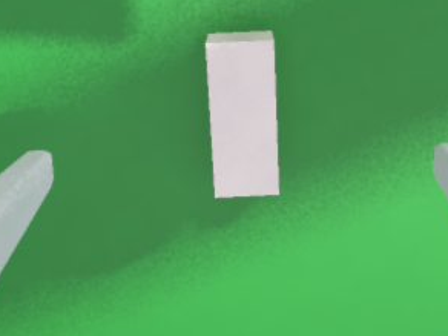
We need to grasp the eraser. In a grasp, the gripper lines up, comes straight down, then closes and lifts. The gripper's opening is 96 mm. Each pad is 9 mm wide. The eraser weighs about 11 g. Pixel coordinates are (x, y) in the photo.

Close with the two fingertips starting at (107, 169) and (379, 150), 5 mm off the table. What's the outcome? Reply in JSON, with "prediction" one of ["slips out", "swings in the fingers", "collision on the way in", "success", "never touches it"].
{"prediction": "success"}
